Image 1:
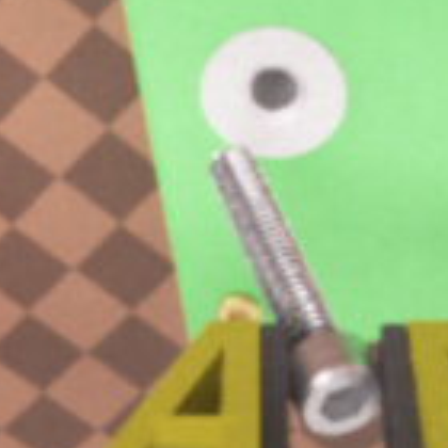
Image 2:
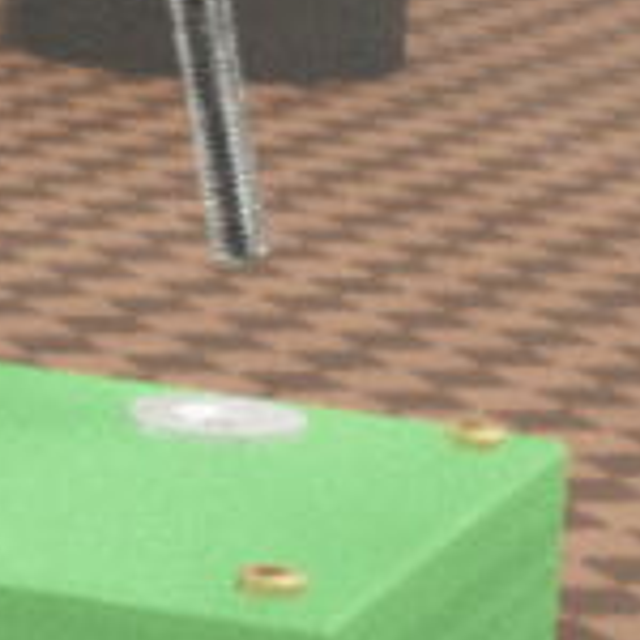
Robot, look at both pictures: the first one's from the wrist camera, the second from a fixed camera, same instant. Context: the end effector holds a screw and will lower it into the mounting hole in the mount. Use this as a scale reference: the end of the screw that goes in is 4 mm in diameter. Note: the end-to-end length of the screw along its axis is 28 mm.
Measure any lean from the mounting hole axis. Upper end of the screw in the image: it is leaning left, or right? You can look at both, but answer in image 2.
left
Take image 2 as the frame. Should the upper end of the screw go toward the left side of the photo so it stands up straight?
No
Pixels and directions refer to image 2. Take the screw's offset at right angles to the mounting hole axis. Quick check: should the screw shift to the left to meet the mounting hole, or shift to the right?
It should shift to the left.
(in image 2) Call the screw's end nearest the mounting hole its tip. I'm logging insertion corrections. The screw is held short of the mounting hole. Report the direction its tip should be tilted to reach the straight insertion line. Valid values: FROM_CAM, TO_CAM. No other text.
TO_CAM
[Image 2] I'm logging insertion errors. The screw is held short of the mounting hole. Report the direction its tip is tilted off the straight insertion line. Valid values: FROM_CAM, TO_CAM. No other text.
FROM_CAM
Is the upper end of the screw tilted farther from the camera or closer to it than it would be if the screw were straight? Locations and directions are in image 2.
closer
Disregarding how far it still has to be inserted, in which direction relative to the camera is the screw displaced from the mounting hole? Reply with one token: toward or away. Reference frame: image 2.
away
